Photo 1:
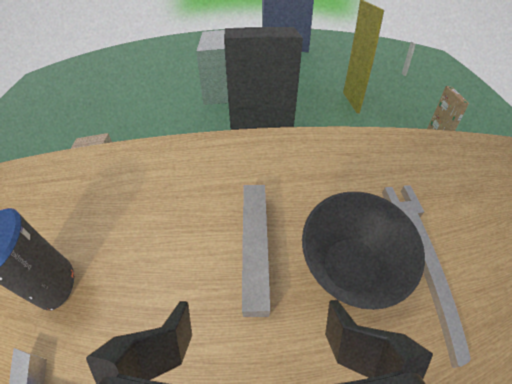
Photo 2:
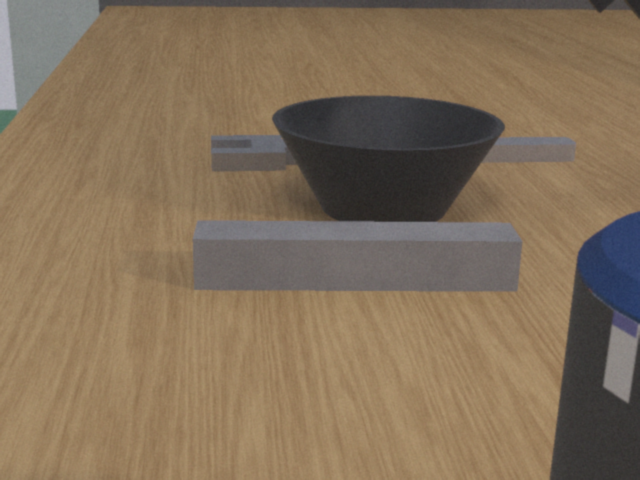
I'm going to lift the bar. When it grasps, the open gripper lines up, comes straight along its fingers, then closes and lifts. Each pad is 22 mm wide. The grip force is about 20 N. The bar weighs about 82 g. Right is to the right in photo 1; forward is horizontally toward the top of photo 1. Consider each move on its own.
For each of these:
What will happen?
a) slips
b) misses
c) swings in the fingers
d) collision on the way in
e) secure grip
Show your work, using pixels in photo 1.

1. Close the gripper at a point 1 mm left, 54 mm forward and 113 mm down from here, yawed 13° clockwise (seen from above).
Open fingertips: (222, 283) and (291, 297)
Their height above the table: 14 mm
Way in: clear.
The fingers overlap it by 25 mm from their tips.
Width at the pads: 31 mm
Once gripped, the pads press on it head-on.
Weight: about 82 g
Center of mass: (255, 245)
The pads can hold that.
Answer: e

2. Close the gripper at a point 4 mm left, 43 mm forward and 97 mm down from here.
Open fingertips: (214, 296) and (291, 296)
Their height above the table: 30 mm
Way in: clear.
The fingers overlap it by 3 mm from their tips.
Width at the pads: 24 mm
Once gripped, the pads press on it head-on.
Weight: about 82 g
Center of mass: (255, 245)
The pads can hold that.
Answer: e

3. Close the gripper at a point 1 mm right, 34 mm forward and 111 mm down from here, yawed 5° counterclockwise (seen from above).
Open fingertips: (221, 312) and (294, 305)
Their height above the table: 16 mm
Way in: clear.
The fingers overlap it by 9 mm from their tips.
Width at the pads: 25 mm
Once gripped, the pads press on it head-on.
Weight: about 82 g
Center of mass: (255, 245)
The pads can hold that.
Answer: e

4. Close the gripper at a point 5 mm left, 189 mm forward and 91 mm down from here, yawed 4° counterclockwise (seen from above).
Open fingertips: (223, 172) and (281, 169)
Their height above the table: 36 mm
Way in: clear.
Between the pads: nothing. They close 6 mm to the side of it.
Answer: b

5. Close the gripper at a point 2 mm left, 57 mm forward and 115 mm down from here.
Open fingertips: (220, 288) and (290, 287)
Their height above the table: 12 mm
Way in: clear.
The fingers overlap it by 27 mm from their tips.
Width at the pads: 24 mm
Once gripped, the pads press on it head-on.
Weight: about 82 g
Center of mass: (255, 245)
The pads can hold that.
Answer: e

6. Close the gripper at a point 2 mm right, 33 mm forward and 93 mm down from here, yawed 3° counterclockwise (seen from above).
Open fingertips: (220, 307) and (299, 303)
Their height above the table: 34 mm
Way in: clear.
Between the pads: nothing. They close 5 mm short of it.
Answer: b

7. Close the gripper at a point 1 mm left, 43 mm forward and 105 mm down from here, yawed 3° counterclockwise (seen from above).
Open fingertips: (219, 300) and (293, 296)
Their height above the table: 22 mm
Way in: clear.
The fingers overlap it by 10 mm from their tips.
Width at the pads: 24 mm
Once gripped, the pads press on it head-on.
Weight: about 82 g
Center of mass: (255, 245)
The pads can hold that.
Answer: e
